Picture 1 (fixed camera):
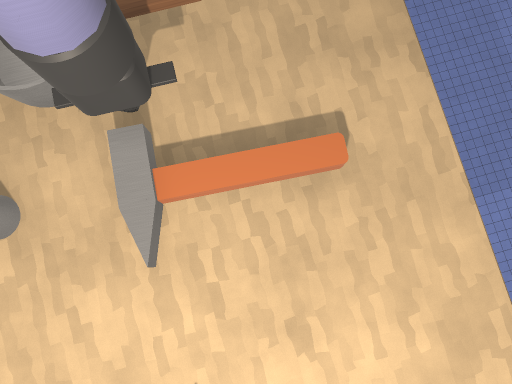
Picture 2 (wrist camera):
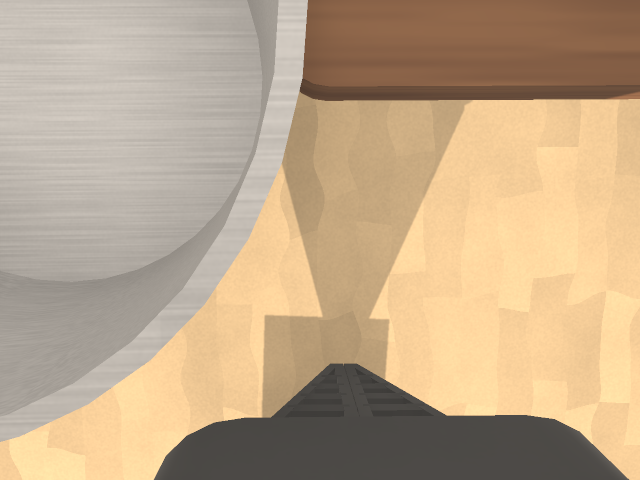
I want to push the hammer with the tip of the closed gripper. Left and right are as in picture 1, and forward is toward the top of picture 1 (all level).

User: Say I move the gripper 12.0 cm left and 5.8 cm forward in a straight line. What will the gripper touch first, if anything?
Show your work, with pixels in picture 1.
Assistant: Path of the gripper's tip: (133, 107) to (9, 48)
Height above the table: 0.8 cm to 0.8 cm
After 1.2 cm, the body of the gripper hits the pan at (60, 70).
Answer: The pan
